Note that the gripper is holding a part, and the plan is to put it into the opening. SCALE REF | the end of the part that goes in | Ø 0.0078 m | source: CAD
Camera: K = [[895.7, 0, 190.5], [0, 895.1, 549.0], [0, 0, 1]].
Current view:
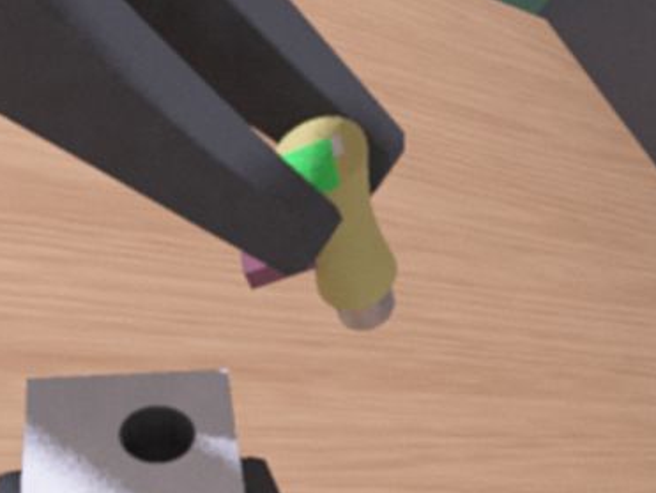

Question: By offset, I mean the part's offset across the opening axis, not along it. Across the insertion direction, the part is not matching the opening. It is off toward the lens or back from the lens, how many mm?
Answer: Back from the lens, 23.7 mm.
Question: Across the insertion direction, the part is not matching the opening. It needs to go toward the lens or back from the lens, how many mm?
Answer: Toward the lens, 23.7 mm.
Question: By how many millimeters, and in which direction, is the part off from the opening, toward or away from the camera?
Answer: 23.7 mm away from the camera
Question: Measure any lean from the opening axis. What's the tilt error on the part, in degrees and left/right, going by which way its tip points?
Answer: 19.6° right
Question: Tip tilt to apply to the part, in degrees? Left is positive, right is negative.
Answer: +19.6°
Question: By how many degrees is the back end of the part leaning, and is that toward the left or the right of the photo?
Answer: 19.6°, toward the left.
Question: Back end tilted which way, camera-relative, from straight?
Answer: Toward the camera.
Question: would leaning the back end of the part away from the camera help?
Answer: yes
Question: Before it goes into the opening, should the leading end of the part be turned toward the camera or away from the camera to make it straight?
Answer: toward
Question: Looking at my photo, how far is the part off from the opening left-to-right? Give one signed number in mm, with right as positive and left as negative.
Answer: +25.1 mm
